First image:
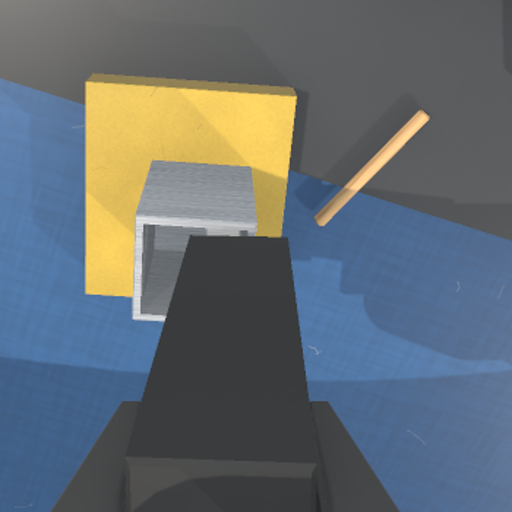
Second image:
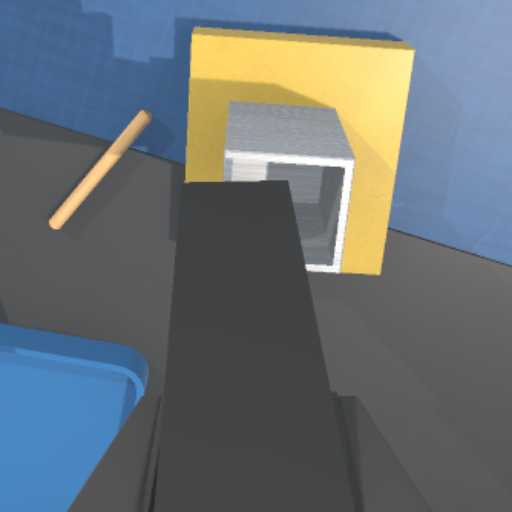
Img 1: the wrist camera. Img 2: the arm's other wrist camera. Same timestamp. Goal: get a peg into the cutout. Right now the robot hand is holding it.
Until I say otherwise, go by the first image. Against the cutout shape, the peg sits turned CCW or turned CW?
CCW
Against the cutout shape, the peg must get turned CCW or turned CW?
CW
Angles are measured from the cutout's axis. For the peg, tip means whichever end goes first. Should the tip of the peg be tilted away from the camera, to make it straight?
No
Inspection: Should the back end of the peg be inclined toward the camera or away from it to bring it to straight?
The back end should be inclined 6° away from the camera.
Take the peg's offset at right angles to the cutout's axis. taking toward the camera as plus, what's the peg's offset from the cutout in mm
+1 mm
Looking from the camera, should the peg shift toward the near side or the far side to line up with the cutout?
Far side
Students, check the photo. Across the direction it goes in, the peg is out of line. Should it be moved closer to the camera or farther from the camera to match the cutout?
Farther
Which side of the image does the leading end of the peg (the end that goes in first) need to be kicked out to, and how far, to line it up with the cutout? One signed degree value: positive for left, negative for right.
3°
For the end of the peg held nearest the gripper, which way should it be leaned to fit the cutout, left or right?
right
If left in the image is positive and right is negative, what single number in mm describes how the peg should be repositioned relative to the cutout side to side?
+12 mm
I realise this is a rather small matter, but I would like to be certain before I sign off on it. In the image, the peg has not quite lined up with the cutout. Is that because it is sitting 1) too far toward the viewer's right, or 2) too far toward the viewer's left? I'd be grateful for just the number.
1
